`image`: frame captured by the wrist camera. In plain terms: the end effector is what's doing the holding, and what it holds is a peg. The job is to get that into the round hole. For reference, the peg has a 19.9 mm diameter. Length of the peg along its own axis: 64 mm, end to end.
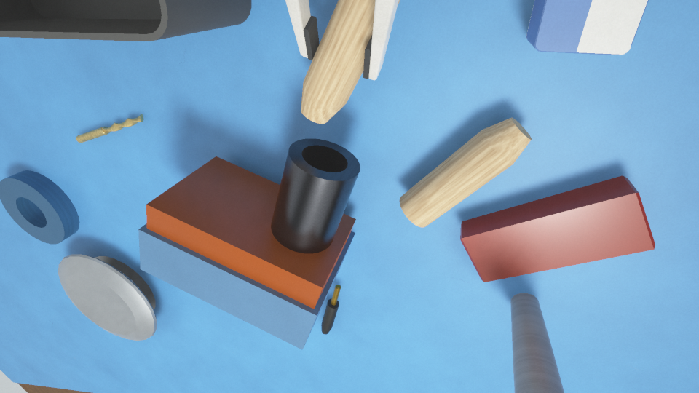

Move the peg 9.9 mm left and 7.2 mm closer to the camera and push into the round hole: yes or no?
No. That move goes the wrong way. Swing the peg's tail end 9.6 degrees left, pivoting on its tip. Move the peg 9.9 mm right and 7.2 mm closer to the camera. Then guide it straight in.

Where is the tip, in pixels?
(314, 115)

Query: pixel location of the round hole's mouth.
(325, 158)

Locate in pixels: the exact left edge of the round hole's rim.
(302, 151)

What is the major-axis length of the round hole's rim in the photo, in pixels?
48 px

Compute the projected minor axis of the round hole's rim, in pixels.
24 px

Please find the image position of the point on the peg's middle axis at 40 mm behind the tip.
(356, 26)

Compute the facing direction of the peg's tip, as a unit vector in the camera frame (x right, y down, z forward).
[-0.44, 0.73, 0.52]

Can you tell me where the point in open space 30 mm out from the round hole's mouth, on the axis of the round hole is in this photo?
(344, 95)

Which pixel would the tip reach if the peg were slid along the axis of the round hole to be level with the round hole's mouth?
(306, 144)

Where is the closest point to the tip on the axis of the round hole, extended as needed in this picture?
(334, 129)
